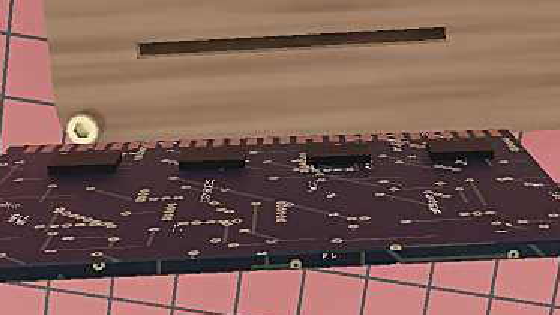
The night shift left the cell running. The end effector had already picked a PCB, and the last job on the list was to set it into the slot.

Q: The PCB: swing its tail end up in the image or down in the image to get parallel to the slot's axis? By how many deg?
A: 0 degrees
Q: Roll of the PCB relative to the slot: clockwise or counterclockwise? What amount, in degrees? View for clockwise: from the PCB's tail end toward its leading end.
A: Clockwise, 3 degrees
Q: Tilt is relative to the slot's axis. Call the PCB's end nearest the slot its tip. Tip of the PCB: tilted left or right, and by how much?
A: Left by 7°
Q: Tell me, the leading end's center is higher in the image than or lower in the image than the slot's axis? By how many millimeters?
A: 0 mm
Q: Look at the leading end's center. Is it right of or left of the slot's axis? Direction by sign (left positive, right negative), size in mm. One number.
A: -7
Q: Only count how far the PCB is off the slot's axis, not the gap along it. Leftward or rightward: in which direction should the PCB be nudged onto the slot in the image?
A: Leftward
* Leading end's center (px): [264, 143]
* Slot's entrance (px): [292, 41]
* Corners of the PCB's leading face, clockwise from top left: [19, 145], [499, 129], [499, 141], [20, 158]
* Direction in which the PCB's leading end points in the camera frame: [-0.11, -0.19, 0.98]
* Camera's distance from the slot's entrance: 23.6 cm
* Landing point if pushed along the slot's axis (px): [325, 40]
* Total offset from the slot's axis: 7 mm
